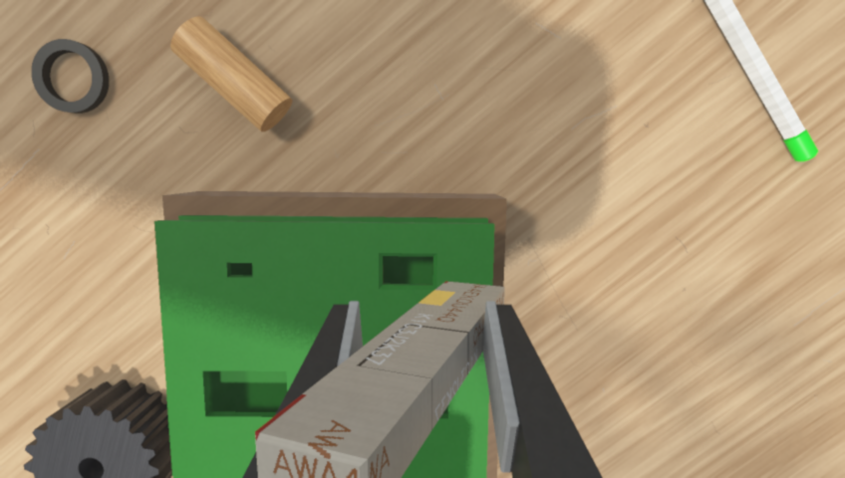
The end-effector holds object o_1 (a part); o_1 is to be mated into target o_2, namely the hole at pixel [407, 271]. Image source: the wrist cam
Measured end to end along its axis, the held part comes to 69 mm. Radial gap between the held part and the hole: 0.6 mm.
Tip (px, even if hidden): (475, 299)
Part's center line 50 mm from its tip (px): (383, 398)
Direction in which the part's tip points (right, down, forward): [0.36, -0.17, 0.92]
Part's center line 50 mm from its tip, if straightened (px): (514, 399)
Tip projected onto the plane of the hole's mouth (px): (463, 270)
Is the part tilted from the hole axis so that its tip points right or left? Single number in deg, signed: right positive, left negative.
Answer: 21
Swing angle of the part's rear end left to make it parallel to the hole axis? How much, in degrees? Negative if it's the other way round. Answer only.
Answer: -21
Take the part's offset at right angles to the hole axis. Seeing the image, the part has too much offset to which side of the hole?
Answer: The right
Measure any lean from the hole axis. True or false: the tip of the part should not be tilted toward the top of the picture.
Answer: True
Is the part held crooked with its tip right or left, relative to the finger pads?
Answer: Right
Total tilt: 21°
